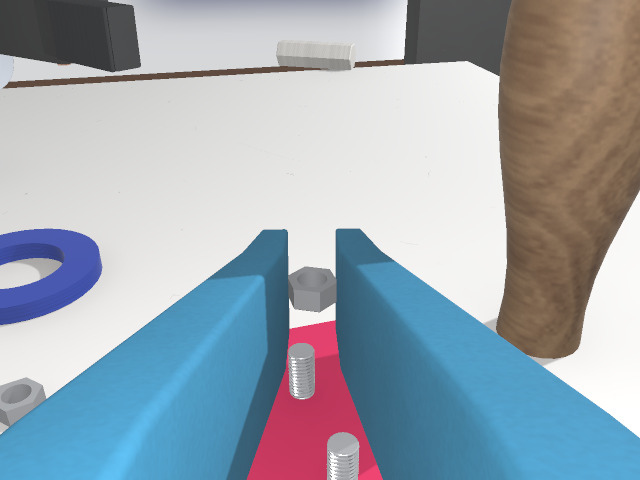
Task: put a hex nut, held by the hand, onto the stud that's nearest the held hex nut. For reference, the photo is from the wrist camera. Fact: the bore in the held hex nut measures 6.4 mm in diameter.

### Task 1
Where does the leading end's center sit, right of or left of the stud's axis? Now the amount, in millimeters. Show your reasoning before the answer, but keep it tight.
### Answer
Leading end at (312, 299), stud at (301, 350)
Gap along the axis ≈ 12.2 mm
Pushed straight on, it lands at (313, 344)
Its miss has a component of 11.7 px right
Scale that way ≈ 4.48 px/mm
Offset = 11.7 / 4.48 = 2.6 mm
Final answer: Right, 2.6 mm

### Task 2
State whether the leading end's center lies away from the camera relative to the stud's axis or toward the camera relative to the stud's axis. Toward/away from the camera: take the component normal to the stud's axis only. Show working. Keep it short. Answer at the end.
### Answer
Leading end at (312, 299), stud at (301, 350)
Gap along the axis ≈ 12.2 mm
Pushed straight on, it lands at (313, 344)
Its miss has a component of 5.4 px away from the camera
Scale that way ≈ 2.8 px/mm
Offset = 5.4 / 2.8 = 1.9 mm
Final answer: Away
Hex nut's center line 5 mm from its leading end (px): (312, 279)
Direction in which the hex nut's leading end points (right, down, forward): [0.00, 0.88, 0.47]
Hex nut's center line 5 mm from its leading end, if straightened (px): (312, 279)
